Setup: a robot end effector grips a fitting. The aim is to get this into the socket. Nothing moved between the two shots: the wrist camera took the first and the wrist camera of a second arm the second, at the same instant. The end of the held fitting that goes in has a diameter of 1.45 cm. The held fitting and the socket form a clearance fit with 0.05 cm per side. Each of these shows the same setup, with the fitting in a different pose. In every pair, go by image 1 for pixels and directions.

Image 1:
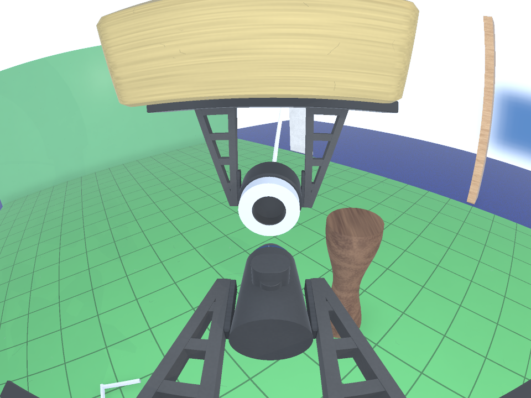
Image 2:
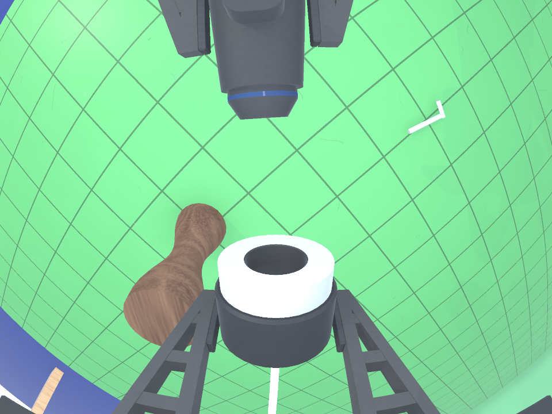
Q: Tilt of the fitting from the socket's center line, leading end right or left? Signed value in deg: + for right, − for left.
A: -3
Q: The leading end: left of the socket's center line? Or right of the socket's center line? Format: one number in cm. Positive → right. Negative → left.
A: 0.23
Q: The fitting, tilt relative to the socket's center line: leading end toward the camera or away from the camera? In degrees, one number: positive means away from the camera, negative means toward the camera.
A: 0
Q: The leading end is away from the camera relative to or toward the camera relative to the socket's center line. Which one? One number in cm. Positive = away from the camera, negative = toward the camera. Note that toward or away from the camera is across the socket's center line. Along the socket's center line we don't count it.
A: -0.31
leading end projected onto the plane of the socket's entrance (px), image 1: [274, 206]
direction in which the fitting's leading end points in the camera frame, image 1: [0.01, -0.49, 0.87]
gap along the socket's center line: 3.41 cm

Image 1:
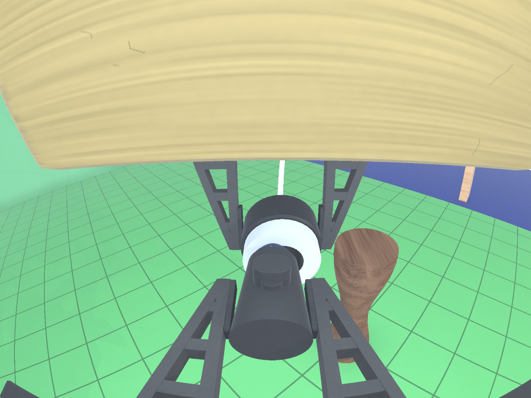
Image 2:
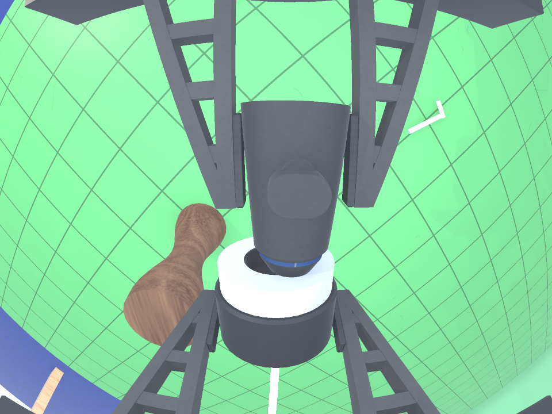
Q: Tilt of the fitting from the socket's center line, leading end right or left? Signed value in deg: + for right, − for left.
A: 1
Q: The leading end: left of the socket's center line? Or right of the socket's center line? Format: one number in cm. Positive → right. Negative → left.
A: -0.33
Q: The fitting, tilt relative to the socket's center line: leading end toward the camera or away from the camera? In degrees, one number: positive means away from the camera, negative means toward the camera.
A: 0
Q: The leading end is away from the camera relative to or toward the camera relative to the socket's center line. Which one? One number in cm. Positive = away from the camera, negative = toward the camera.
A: -0.46
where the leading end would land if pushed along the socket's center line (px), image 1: [272, 253]
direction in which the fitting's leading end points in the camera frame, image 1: [0.04, -0.48, 0.87]
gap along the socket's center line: 0.02 cm
